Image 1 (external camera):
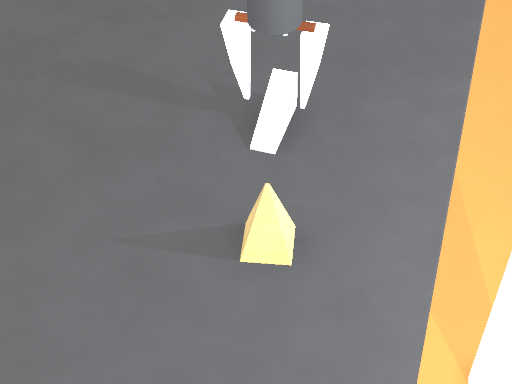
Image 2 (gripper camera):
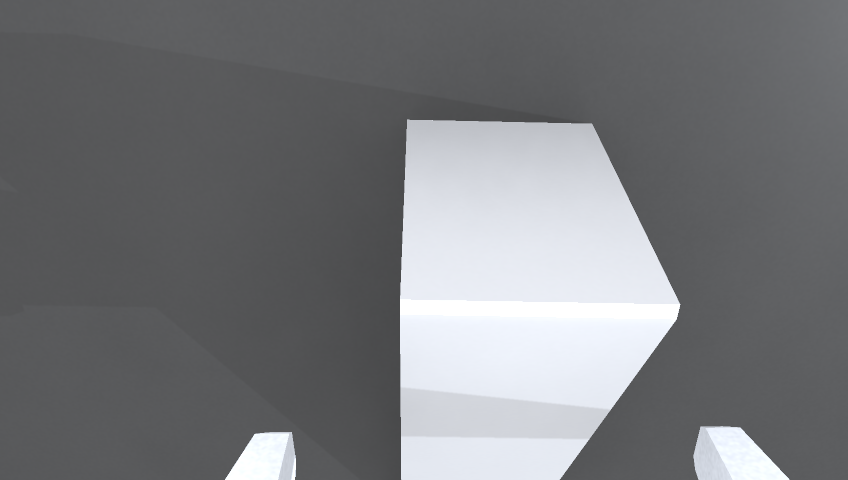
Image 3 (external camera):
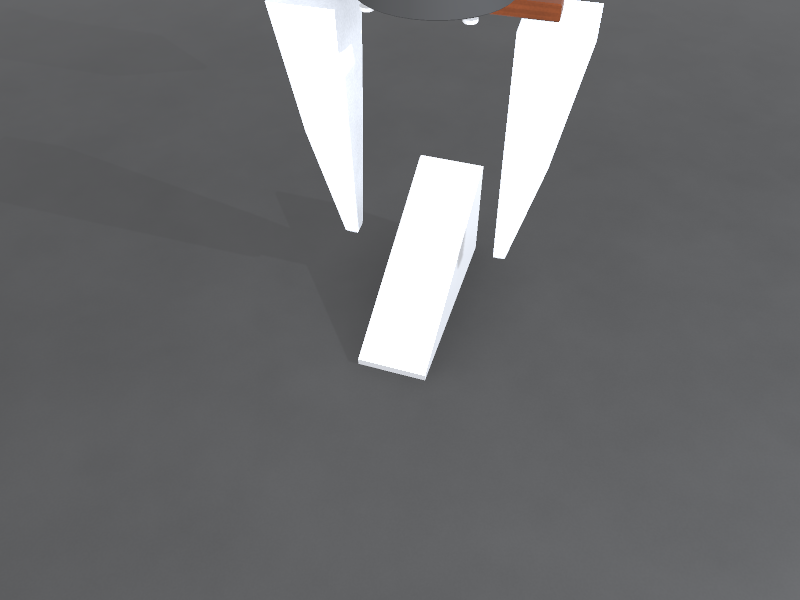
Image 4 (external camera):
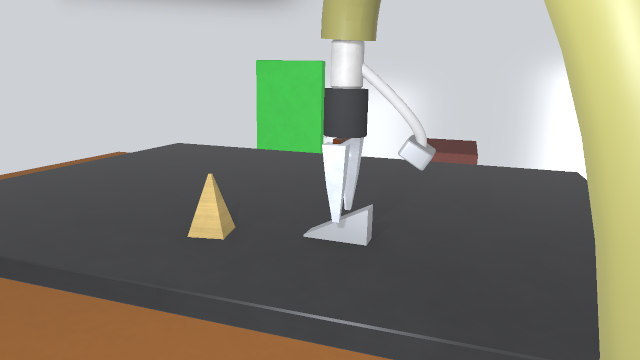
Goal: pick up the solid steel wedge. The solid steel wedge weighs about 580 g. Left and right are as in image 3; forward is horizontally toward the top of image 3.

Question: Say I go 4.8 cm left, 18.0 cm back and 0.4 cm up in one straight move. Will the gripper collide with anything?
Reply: Yes
